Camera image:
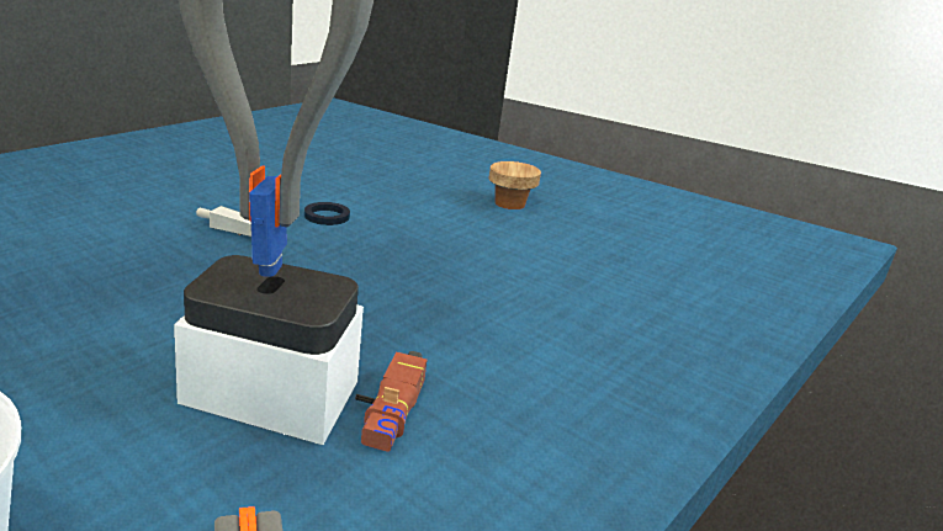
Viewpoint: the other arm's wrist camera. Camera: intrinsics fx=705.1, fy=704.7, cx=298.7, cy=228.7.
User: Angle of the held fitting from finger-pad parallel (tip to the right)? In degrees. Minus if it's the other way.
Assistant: 3
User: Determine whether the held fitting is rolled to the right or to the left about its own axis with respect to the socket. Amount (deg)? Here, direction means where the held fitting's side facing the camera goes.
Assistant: 5 degrees right
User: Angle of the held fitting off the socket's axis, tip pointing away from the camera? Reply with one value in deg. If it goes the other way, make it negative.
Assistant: -1
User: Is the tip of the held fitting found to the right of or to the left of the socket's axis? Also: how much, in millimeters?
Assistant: 0 mm
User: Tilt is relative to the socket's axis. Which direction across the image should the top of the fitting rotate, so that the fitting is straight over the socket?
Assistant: Right
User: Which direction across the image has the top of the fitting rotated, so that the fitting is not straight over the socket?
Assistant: Left
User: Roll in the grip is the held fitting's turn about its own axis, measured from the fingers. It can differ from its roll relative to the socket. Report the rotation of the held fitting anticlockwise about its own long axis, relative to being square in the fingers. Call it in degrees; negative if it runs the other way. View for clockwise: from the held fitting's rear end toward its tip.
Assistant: 5
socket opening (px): (270, 285)
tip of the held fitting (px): (270, 269)
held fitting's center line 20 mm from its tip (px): (269, 224)
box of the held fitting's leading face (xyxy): [259, 262, 281, 276]
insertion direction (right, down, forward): [-0.03, 0.92, 0.39]
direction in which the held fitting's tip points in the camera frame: [0.01, 0.93, 0.37]
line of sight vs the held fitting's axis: 65 degrees
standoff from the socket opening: 7 mm
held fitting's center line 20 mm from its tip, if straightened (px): (271, 224)
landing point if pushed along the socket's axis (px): (270, 285)
